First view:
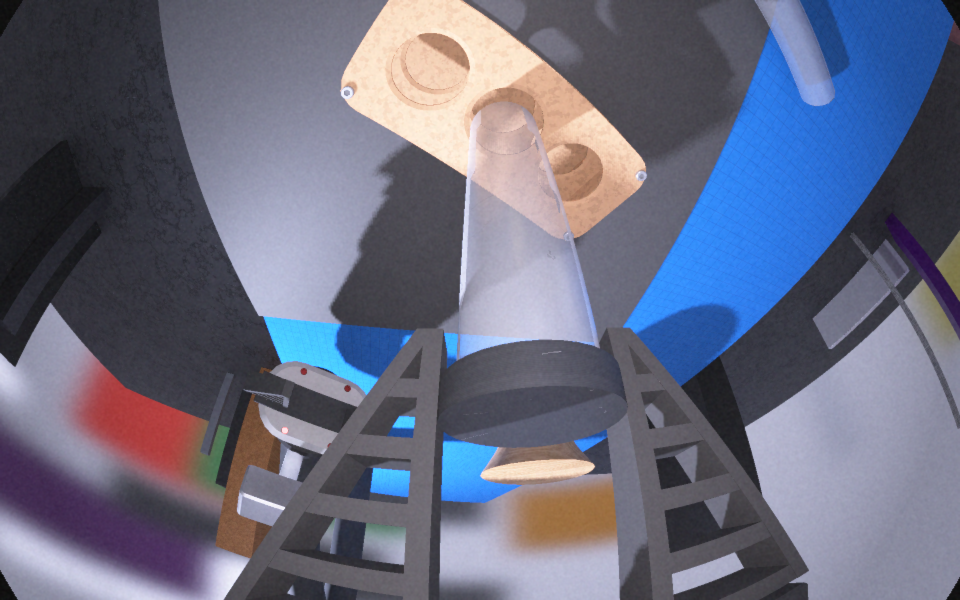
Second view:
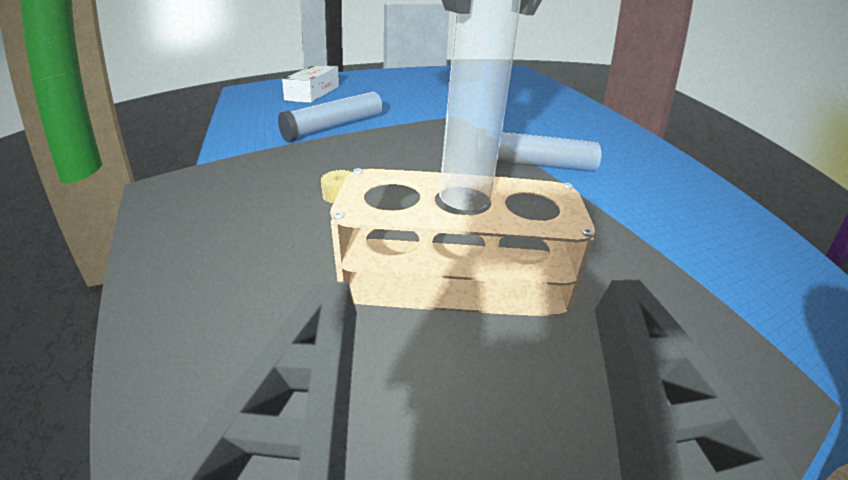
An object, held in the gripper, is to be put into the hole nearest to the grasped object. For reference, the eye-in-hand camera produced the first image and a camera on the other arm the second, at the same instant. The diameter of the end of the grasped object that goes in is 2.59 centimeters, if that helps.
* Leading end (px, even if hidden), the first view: (503, 131)
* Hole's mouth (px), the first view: (506, 123)
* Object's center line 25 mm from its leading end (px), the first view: (507, 160)
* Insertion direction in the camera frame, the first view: [0.00, -0.75, 0.66]
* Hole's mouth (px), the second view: (463, 198)
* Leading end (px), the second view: (464, 197)
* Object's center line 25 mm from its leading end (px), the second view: (470, 153)
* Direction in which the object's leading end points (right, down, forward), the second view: [-0.07, 0.78, 0.63]
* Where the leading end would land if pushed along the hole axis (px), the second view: (464, 201)
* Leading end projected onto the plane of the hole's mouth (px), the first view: (503, 129)
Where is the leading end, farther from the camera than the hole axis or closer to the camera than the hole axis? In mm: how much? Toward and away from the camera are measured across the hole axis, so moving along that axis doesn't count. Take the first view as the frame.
2.3 mm farther
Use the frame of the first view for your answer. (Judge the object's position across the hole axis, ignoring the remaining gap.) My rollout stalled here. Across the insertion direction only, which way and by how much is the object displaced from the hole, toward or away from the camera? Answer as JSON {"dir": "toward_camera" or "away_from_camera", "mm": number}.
{"dir": "away_from_camera", "mm": 2.3}
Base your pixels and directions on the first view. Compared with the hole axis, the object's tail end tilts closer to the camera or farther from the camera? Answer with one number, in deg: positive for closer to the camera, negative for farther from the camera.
-3
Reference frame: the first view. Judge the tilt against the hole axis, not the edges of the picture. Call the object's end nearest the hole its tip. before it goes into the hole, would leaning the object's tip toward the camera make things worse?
yes
